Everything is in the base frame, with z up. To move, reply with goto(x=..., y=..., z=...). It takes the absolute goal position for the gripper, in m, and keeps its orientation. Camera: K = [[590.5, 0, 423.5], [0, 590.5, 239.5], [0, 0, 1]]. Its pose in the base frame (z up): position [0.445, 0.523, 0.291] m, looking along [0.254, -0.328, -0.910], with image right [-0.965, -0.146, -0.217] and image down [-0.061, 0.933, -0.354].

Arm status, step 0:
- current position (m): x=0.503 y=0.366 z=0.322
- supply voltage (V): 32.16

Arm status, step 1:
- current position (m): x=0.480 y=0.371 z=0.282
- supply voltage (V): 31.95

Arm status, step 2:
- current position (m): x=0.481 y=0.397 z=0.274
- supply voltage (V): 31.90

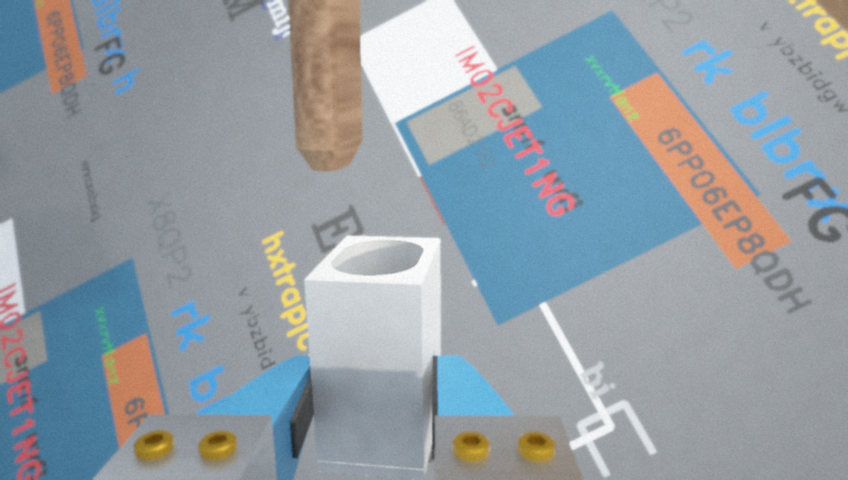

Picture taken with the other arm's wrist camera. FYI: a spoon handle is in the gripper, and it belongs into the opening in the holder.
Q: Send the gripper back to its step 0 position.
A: goto(x=0.503, y=0.366, z=0.322)

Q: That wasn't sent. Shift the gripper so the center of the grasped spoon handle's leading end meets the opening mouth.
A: goto(x=0.475, y=0.407, z=0.258)

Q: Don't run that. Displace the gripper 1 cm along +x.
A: goto(x=0.491, y=0.397, z=0.274)
